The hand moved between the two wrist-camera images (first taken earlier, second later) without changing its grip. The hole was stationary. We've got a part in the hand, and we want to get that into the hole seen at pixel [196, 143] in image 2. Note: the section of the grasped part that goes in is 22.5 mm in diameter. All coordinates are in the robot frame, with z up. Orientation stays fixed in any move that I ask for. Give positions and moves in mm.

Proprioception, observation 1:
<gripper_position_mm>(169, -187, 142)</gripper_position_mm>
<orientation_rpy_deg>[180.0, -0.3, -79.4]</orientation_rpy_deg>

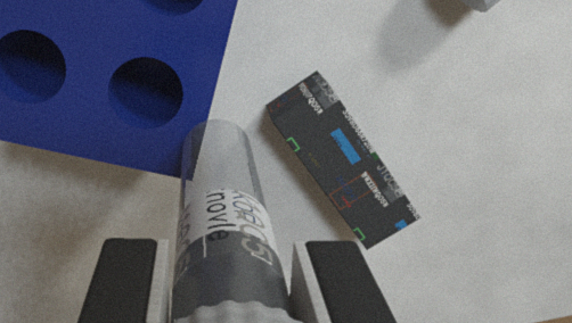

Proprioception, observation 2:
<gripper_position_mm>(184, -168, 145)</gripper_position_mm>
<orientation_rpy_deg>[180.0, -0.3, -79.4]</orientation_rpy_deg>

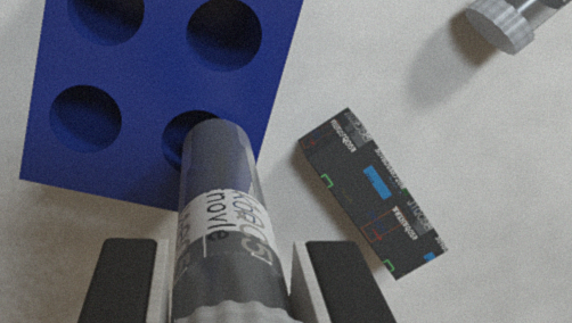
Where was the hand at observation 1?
(169, -187, 142)
